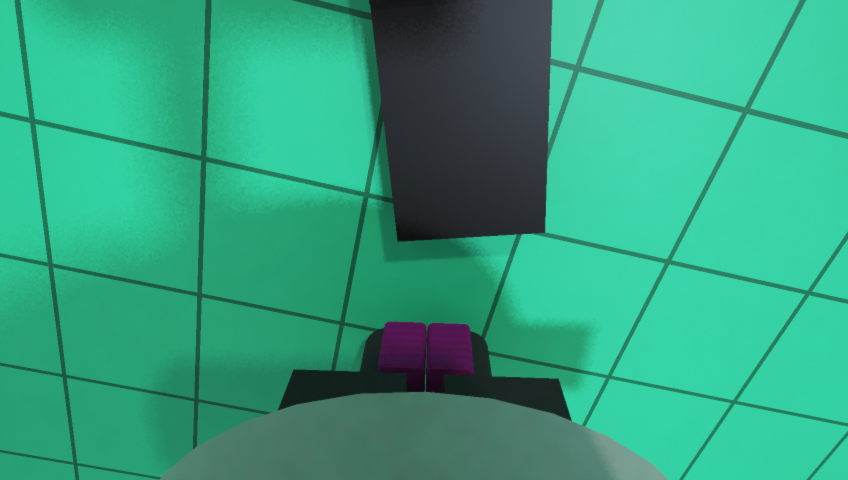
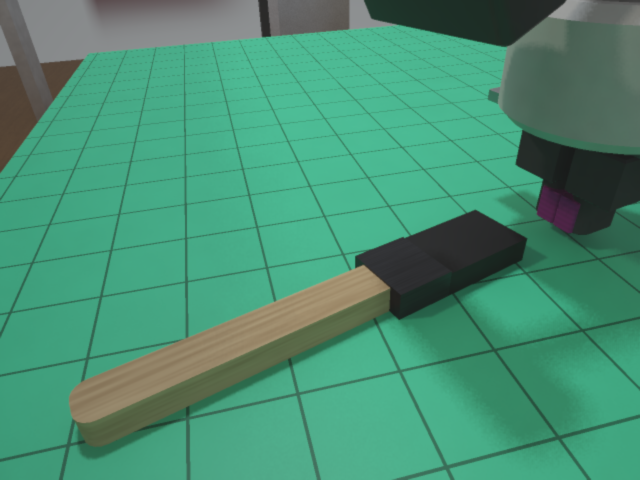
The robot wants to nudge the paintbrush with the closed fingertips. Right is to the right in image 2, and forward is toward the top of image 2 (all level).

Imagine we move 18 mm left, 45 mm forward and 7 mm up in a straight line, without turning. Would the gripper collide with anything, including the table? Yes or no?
No
